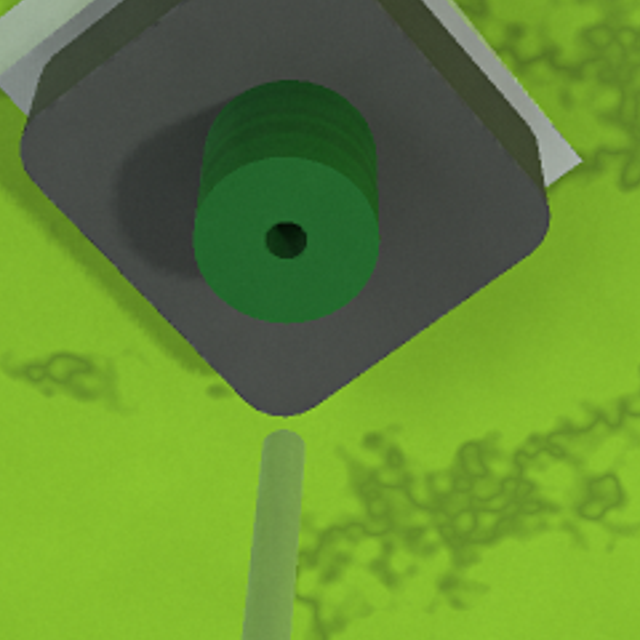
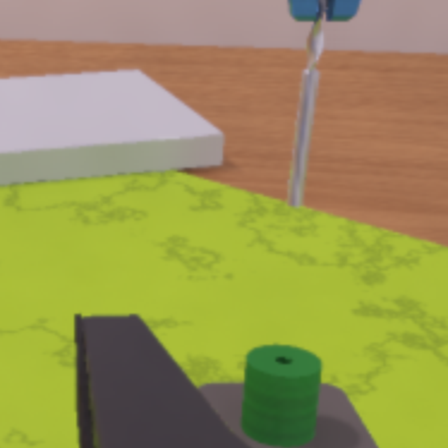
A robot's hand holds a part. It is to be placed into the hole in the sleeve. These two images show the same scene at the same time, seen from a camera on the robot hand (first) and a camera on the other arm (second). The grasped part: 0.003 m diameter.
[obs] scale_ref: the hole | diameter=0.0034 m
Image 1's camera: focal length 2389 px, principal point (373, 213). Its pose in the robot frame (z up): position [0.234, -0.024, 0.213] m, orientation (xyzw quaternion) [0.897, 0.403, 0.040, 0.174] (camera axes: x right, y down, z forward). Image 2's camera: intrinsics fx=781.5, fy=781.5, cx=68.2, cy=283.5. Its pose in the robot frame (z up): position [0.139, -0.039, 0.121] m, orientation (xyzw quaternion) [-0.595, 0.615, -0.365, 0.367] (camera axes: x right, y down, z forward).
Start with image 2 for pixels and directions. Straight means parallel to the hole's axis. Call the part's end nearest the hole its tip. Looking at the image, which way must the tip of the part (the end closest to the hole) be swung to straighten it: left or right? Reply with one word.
right

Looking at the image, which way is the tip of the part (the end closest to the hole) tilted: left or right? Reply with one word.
left

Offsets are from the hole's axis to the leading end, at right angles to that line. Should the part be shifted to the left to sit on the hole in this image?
No
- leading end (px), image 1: (284, 445)
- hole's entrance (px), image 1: (286, 241)
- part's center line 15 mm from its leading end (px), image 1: (272, 574)
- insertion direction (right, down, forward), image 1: [-0.01, -0.44, 0.90]
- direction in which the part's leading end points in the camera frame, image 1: [0.02, -0.46, 0.89]
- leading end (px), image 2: (294, 206)
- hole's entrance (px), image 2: (283, 359)
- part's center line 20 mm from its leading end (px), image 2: (307, 98)
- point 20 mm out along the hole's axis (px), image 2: (292, 267)
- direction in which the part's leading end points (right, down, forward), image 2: [-0.02, 0.94, 0.35]
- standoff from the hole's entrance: 32.2 mm
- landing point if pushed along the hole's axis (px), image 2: (280, 359)
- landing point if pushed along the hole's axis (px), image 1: (293, 237)
